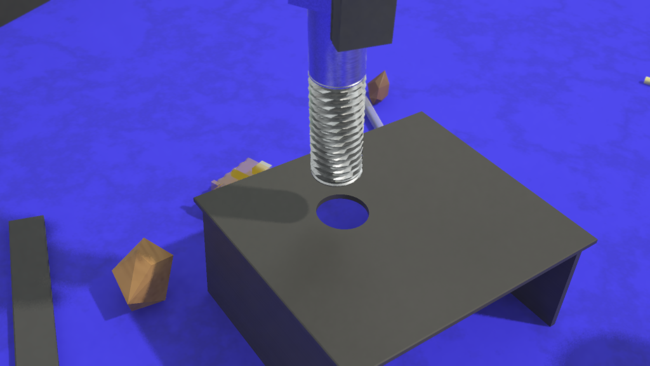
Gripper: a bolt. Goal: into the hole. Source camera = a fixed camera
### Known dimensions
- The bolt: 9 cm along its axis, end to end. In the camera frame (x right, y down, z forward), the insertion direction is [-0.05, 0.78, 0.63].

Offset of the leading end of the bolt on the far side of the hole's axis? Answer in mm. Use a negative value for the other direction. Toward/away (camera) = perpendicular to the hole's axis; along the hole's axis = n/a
-2.2
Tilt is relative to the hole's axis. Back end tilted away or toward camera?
toward
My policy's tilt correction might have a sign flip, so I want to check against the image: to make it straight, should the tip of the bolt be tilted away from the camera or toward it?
The tip should be tilted toward the camera.
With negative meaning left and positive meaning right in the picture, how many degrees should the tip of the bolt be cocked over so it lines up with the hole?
-3°
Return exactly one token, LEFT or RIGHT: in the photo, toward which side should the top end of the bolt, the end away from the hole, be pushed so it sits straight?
RIGHT
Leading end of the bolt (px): (336, 170)
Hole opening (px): (342, 211)
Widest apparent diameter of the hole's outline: 53 px
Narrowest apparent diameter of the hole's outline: 35 px
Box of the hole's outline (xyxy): [316, 194, 369, 229]
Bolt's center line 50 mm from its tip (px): (337, 58)
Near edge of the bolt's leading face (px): (334, 187)
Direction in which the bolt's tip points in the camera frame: [0.00, 0.74, 0.68]
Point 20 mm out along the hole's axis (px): (346, 171)
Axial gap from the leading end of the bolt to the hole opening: 21.8 mm
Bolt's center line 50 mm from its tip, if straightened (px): (345, 53)
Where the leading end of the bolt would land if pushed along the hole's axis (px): (332, 214)
